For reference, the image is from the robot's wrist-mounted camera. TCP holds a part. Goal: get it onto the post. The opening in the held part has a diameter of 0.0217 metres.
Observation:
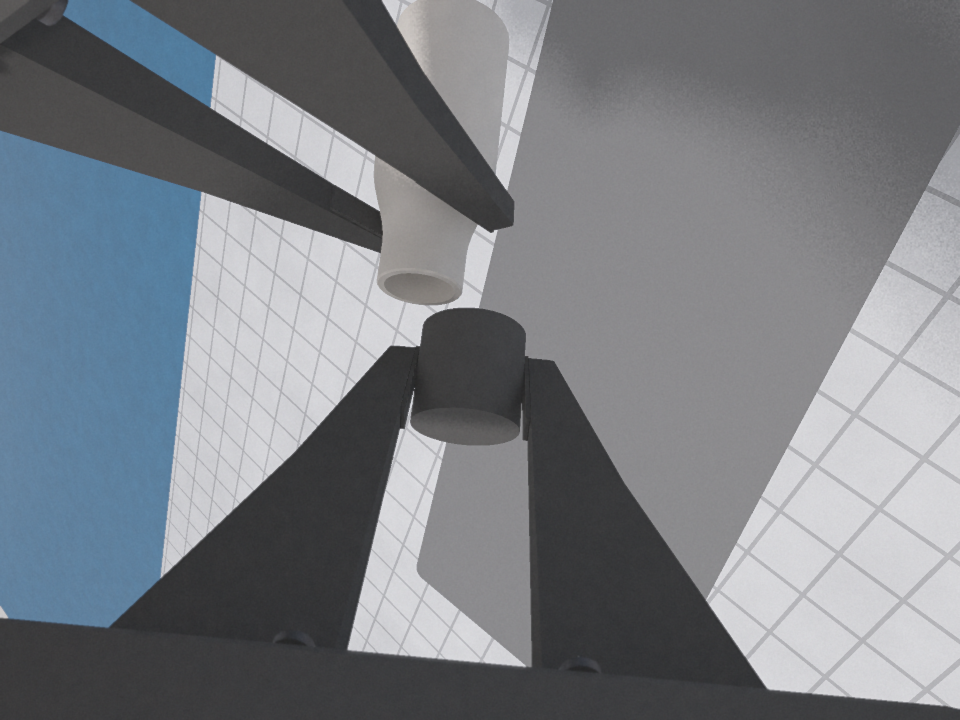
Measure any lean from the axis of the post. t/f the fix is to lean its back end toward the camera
false
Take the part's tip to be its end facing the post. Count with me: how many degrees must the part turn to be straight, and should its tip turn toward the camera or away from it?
6 degrees, toward the camera.
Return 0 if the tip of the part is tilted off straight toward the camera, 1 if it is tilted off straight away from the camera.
1
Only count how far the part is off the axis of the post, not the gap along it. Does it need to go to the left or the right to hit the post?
left
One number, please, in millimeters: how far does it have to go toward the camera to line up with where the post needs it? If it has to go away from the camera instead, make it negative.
+13.9 mm
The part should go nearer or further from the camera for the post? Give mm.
Nearer, 13.9 mm.
